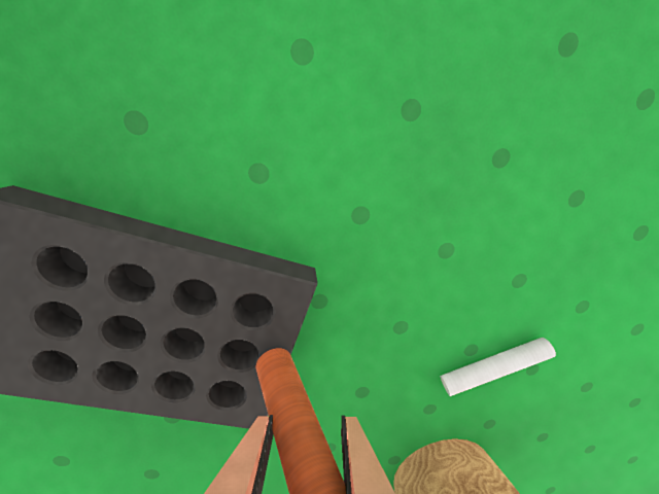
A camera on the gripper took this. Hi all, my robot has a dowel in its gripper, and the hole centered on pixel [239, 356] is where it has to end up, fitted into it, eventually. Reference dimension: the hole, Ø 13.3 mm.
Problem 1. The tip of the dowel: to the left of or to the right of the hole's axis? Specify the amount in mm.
Right, 12 mm
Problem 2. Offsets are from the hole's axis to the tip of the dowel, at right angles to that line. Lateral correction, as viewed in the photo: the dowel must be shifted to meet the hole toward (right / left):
Left
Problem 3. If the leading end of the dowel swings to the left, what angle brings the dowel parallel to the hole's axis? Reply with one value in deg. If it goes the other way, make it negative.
-17
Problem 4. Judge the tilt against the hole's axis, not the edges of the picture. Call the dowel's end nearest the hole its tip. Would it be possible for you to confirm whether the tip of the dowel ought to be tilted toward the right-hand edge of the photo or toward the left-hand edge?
It ought to be tilted toward the right-hand edge.
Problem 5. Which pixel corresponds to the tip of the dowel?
[274, 363]
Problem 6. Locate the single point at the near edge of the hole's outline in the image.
[241, 340]
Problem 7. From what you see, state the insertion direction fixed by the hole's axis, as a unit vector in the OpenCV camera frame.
[-0.12, -0.36, 0.93]
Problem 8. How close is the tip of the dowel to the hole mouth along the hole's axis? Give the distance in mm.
4 mm
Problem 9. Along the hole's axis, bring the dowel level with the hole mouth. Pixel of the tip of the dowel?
[274, 355]
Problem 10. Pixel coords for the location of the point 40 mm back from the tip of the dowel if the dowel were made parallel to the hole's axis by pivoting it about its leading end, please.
[264, 489]
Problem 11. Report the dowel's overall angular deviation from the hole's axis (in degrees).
17°
